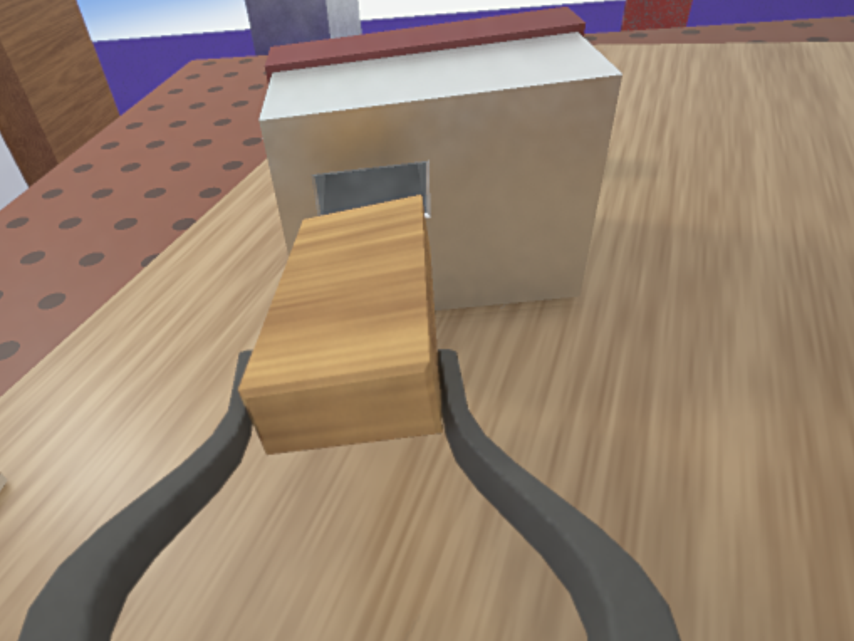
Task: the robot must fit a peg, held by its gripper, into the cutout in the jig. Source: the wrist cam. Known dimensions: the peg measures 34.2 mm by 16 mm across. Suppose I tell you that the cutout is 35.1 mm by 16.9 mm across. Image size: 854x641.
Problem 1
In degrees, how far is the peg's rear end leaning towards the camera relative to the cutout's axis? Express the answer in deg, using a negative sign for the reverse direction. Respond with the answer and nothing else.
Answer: 7

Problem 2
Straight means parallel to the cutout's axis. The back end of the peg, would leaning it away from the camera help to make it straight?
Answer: Yes
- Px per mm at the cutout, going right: 3.1
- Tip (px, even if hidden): [367, 232]

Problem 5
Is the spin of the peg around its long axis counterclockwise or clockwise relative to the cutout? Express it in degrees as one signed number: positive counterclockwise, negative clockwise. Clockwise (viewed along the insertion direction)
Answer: 7

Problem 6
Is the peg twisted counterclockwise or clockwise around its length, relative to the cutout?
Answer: Counterclockwise
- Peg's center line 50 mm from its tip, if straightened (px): [373, 341]
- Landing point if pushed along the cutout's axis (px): [365, 192]
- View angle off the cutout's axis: 26°
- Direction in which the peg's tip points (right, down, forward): [0.08, -0.61, 0.79]

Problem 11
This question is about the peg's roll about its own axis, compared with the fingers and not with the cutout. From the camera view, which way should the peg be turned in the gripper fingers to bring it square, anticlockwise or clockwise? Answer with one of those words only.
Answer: clockwise

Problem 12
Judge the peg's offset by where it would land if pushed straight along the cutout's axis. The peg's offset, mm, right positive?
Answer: -2.1 mm

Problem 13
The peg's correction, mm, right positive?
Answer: 2.1 mm

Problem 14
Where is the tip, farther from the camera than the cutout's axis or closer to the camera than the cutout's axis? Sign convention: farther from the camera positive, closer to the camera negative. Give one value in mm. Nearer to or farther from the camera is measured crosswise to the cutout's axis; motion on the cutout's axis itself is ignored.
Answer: -1.4
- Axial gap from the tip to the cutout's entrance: 25.5 mm
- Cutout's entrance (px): [372, 196]

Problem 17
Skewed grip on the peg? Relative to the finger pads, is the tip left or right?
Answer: Right
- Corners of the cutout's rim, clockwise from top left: [314, 177], [426, 164], [427, 214], [322, 226]
